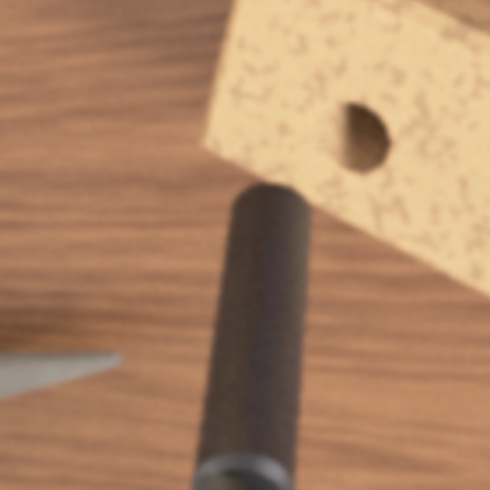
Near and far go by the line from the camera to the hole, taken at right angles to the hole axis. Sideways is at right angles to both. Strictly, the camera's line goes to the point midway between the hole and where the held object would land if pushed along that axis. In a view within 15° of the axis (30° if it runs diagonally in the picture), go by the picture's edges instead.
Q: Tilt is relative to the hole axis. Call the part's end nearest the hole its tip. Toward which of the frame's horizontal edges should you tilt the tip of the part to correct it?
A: Toward the bottom edge

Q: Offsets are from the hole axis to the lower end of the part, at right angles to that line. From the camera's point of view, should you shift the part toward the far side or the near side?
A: The far side

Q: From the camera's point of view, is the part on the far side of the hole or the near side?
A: The near side

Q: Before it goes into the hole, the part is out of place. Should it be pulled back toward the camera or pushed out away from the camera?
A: Pushed out

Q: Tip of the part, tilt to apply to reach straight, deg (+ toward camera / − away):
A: 12°

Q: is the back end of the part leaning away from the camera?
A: no
